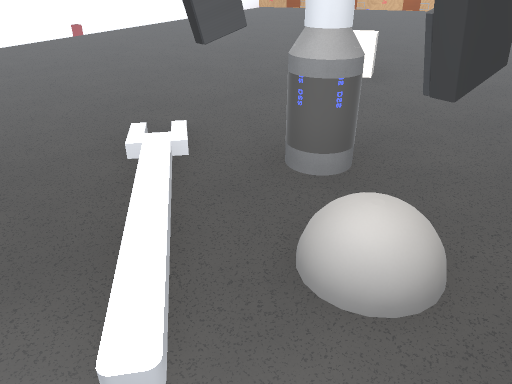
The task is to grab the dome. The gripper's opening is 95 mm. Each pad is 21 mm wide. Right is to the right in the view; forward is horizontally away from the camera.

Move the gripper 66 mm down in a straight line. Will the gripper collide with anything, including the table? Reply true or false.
false
